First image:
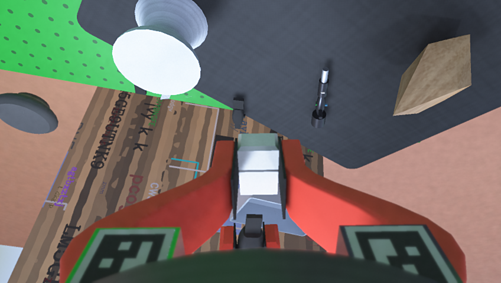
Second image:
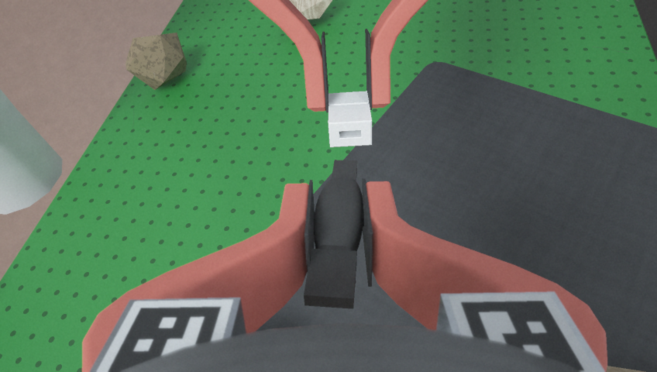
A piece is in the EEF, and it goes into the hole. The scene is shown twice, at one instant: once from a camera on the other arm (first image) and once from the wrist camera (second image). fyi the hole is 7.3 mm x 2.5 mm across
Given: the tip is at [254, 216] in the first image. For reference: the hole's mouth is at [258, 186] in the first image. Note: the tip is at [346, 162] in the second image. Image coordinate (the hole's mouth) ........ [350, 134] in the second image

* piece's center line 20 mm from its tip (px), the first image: [250, 241]
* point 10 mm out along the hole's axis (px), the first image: [259, 202]
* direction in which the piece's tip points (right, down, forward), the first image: [0.08, -0.73, -0.67]
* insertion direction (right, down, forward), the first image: [-0.03, -0.77, -0.64]
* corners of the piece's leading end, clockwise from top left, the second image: [334, 159], [357, 160], [357, 166], [334, 165]
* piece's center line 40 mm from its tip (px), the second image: [333, 266]
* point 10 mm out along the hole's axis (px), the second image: [351, 150]
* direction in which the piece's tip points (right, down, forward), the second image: [0.10, -0.64, 0.76]
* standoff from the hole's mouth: 17.9 mm
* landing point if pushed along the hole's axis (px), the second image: [344, 133]
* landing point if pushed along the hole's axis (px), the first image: [253, 187]
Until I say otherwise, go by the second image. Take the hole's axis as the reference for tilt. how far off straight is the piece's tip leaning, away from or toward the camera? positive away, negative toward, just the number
-3°
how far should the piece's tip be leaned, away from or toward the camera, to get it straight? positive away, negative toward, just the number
+3°
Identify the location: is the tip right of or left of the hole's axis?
left
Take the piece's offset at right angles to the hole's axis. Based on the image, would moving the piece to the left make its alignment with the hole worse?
Yes
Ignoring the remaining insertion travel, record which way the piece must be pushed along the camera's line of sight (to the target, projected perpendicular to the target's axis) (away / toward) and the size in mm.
Away, 0.7 mm
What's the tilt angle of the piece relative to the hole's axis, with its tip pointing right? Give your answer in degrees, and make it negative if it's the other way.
6
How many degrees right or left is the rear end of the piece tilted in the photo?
6° left.
